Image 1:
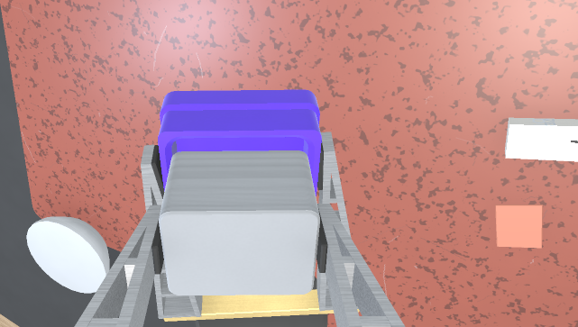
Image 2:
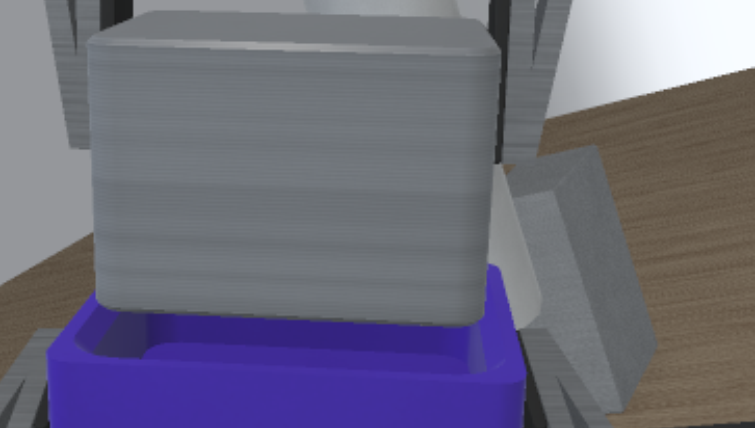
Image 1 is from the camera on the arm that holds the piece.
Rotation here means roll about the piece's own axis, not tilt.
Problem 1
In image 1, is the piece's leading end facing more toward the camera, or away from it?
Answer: away
